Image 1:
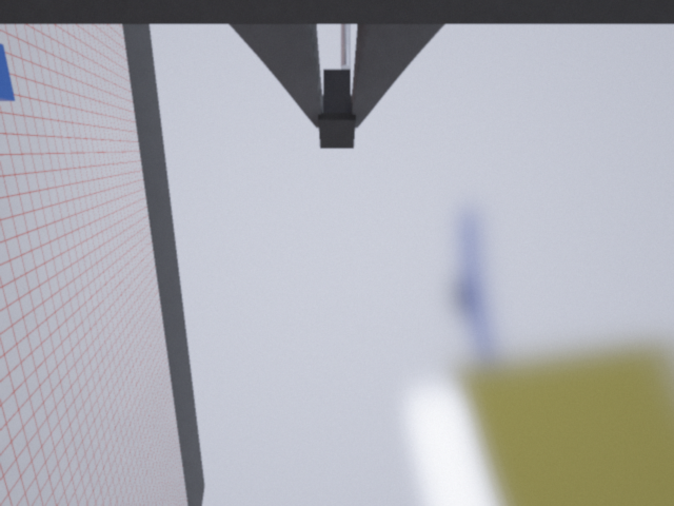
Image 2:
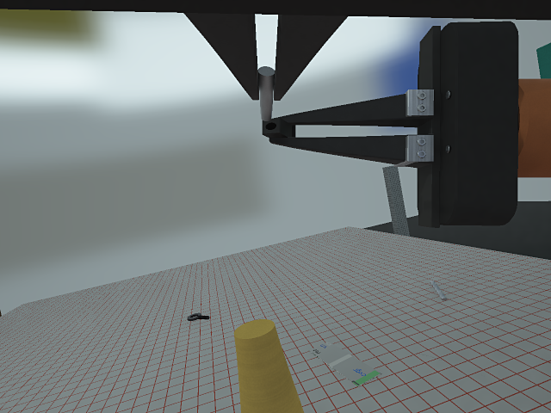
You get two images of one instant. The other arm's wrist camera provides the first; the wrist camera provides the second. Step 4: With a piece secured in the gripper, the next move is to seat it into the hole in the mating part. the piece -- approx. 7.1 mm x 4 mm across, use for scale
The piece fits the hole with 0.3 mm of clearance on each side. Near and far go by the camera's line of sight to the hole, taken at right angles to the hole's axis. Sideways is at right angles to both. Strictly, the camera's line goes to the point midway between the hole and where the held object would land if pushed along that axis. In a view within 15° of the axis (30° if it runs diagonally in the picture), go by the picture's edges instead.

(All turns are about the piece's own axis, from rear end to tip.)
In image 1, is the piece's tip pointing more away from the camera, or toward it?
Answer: toward
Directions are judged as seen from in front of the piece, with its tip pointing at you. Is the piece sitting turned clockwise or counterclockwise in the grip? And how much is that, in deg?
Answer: counterclockwise, 6.2 deg
